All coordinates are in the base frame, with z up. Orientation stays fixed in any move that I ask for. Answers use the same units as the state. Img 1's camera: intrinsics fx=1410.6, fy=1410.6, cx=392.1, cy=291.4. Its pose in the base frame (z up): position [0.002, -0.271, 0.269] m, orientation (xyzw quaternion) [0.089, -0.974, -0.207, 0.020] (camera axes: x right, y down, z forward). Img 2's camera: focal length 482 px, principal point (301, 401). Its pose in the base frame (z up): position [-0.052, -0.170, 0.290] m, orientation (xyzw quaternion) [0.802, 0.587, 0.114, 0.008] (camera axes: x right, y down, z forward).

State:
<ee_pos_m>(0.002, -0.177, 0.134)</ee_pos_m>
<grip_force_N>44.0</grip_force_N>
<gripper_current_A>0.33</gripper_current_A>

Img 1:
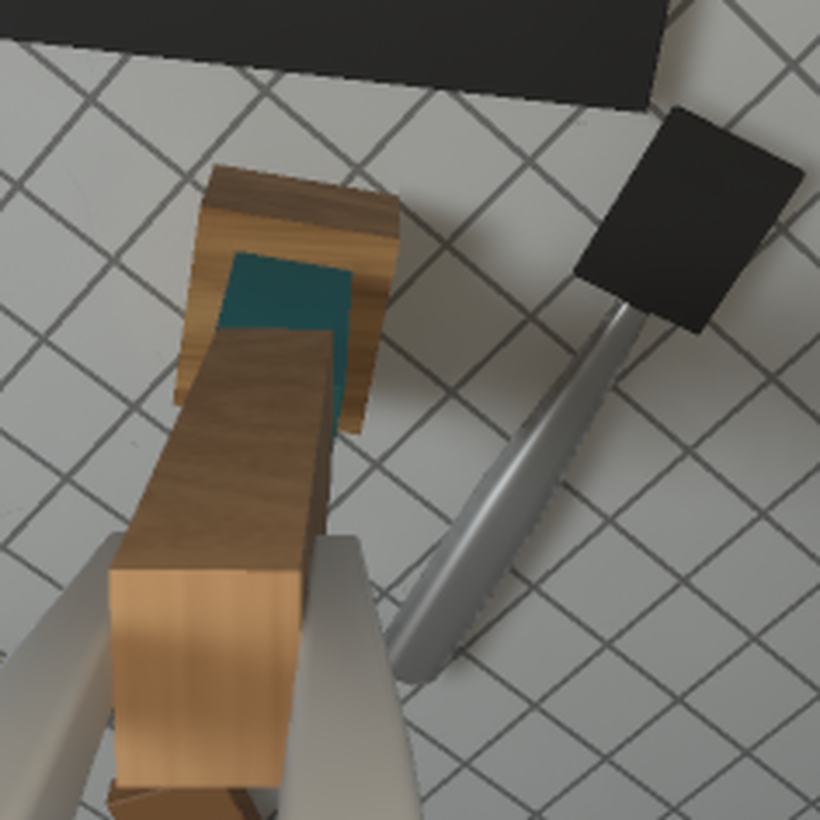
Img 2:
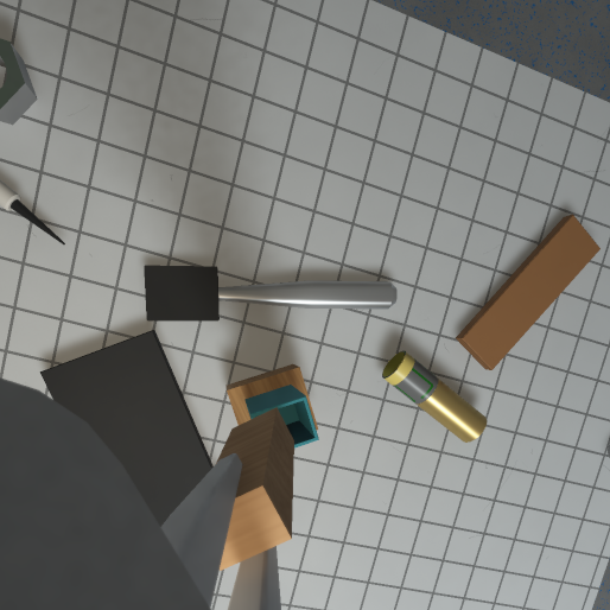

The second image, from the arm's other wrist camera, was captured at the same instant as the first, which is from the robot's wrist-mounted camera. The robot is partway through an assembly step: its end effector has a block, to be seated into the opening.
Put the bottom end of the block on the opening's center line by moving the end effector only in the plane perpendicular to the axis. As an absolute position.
(0.003, -0.166, 0.134)
